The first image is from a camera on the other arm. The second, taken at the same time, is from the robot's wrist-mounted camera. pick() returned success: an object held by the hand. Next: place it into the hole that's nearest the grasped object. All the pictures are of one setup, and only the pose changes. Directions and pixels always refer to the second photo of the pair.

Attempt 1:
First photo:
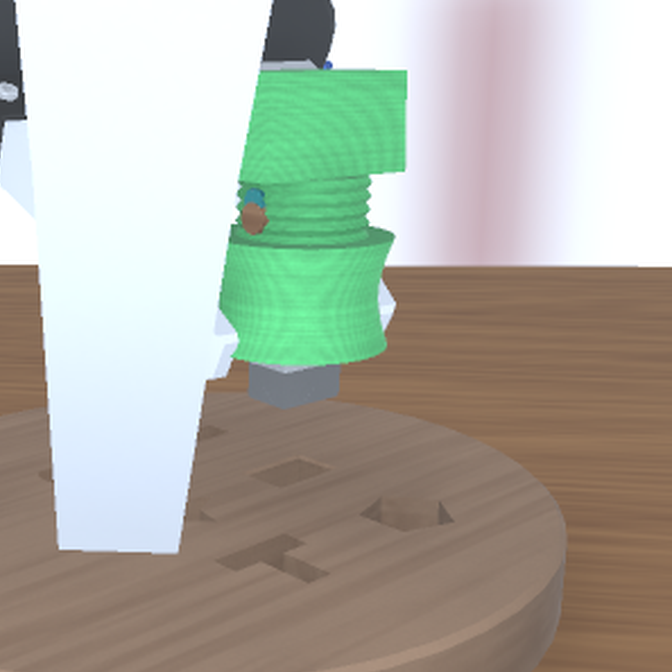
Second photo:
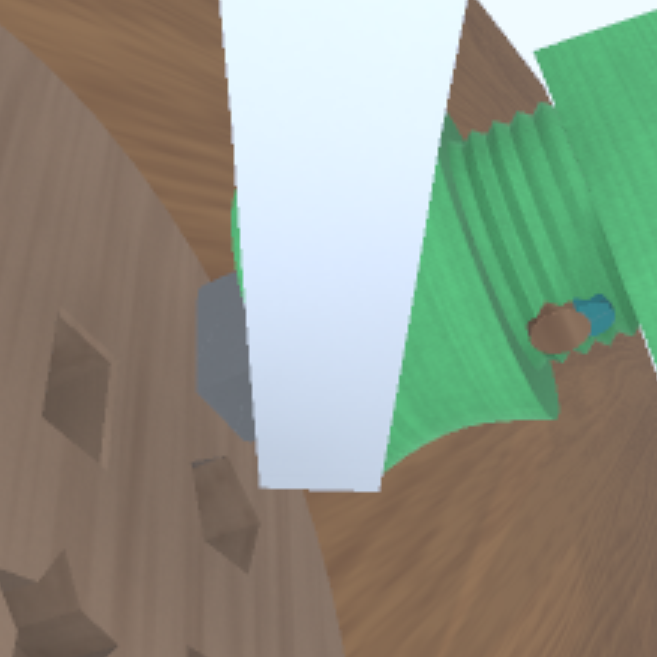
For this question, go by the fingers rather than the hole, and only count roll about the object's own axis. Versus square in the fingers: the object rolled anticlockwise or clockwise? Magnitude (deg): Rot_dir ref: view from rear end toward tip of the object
Anticlockwise, 7°
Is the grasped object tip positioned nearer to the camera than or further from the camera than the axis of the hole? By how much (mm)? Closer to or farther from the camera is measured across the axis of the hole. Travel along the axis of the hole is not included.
Further, 1 mm
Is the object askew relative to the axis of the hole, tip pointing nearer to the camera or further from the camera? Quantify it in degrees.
Nearer, 3°
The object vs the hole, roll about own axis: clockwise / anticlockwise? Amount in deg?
0°
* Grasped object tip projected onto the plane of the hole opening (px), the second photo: (97, 415)
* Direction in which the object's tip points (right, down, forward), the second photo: [-0.89, 0.35, 0.27]

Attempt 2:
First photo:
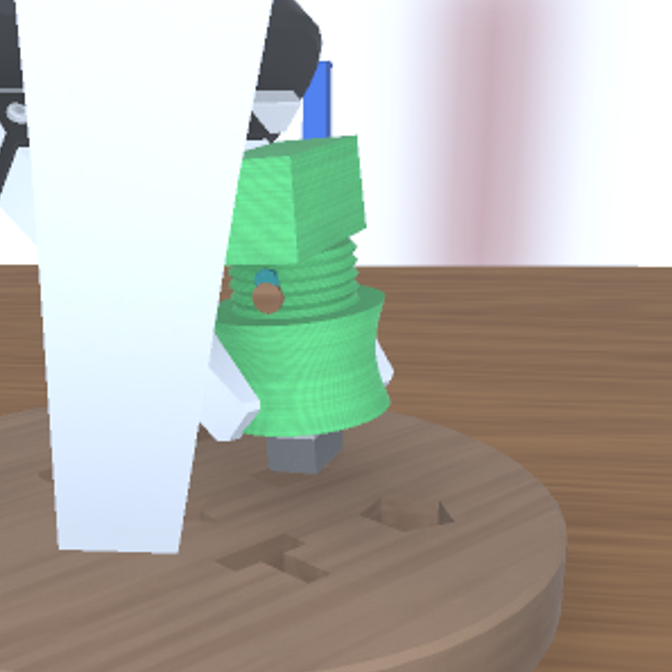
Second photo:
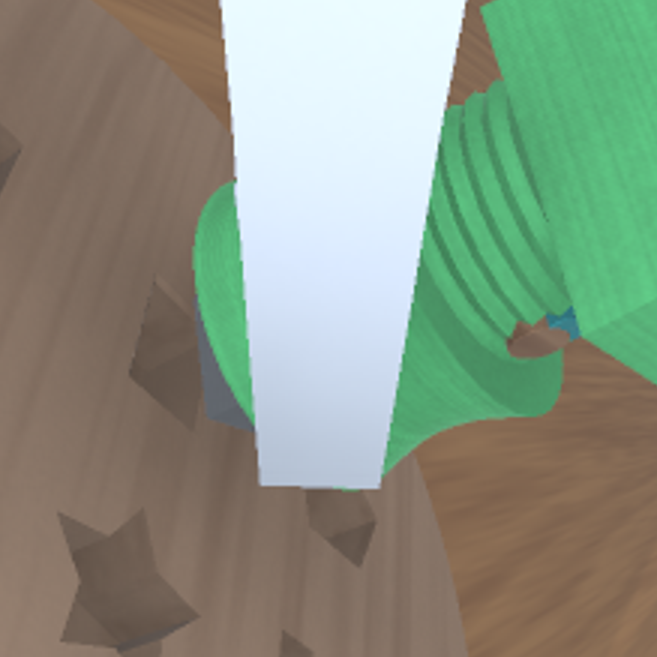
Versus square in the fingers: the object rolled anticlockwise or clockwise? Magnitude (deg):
Anticlockwise, 23°
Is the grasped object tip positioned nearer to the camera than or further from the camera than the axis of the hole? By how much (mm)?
Further, 3 mm
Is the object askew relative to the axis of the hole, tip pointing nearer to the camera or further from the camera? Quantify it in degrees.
Further, 4°
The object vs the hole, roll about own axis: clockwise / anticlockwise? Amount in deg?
Anticlockwise, 23°
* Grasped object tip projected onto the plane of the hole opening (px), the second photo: (205, 381)
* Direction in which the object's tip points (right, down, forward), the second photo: [-0.78, 0.39, 0.49]

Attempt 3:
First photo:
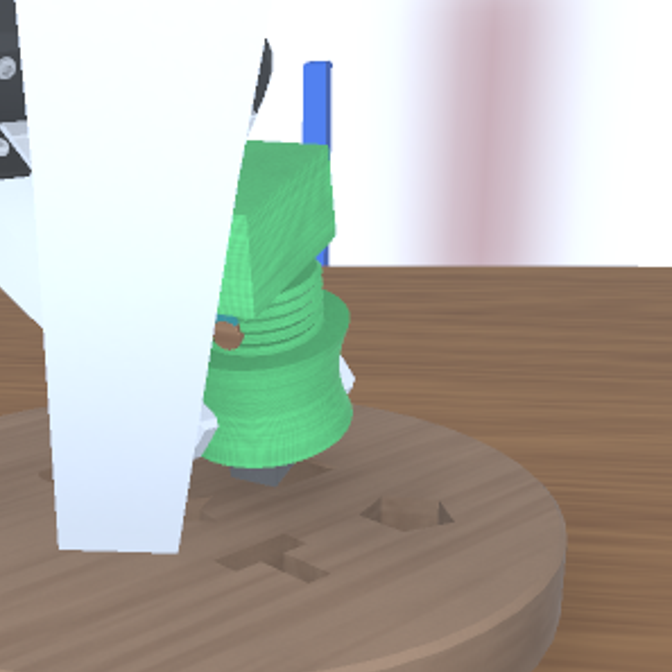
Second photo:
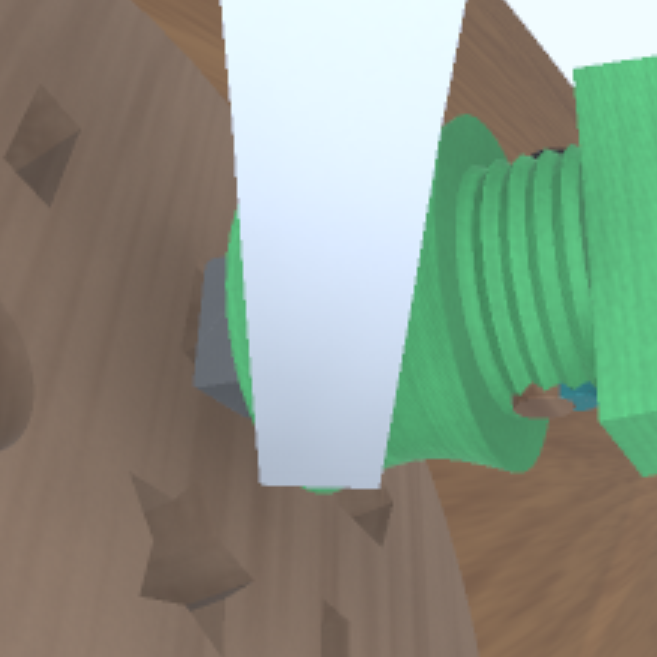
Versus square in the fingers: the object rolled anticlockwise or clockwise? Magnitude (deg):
Anticlockwise, 22°
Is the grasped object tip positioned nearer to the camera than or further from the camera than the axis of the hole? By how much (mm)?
Nearer, 5 mm
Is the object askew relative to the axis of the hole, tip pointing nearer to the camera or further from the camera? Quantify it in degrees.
Further, 6°
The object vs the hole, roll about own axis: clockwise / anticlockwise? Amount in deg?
Anticlockwise, 21°
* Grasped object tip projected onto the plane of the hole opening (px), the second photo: (207, 348)
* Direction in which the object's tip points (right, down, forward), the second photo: [-0.89, 0.15, 0.43]

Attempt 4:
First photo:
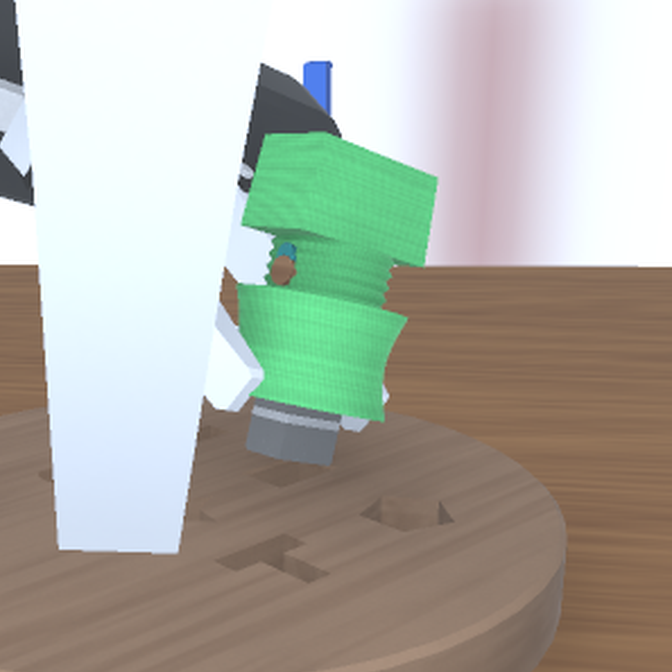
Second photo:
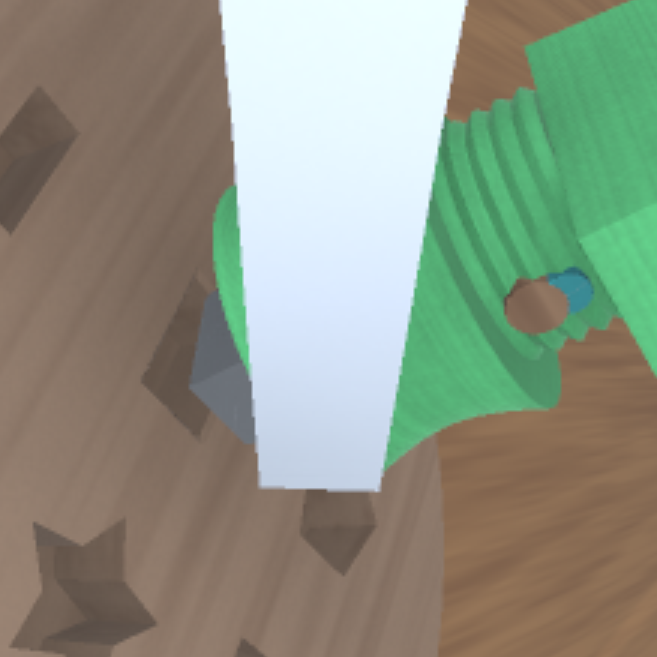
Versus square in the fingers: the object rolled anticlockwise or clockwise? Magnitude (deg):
Clockwise, 1°
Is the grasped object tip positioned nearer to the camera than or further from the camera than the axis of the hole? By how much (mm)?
0 mm
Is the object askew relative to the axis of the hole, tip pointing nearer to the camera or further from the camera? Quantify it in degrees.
Nearer, 12°
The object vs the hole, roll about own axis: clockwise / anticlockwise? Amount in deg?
Clockwise, 1°
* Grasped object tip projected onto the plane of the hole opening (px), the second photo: (200, 373)
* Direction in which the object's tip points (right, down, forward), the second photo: [-0.84, 0.40, 0.36]

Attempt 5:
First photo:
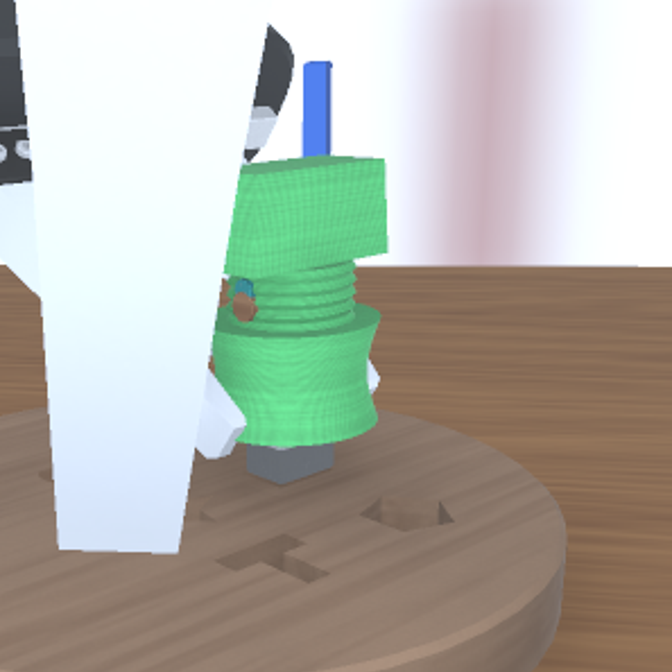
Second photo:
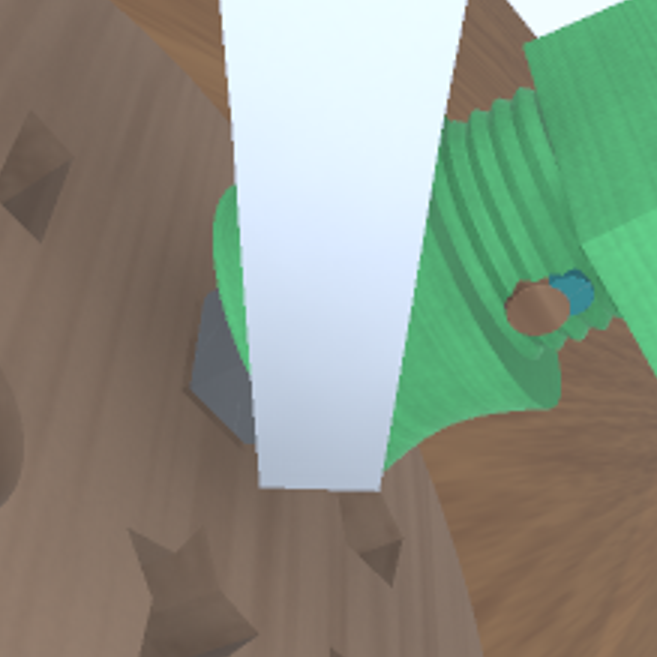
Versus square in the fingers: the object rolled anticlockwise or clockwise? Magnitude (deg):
0°
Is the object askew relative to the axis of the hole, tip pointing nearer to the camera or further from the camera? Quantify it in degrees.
0°
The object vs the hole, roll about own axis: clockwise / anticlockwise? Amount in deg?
0°
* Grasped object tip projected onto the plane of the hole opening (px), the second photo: (222, 370)
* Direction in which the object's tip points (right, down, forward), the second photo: [-0.84, 0.40, 0.36]
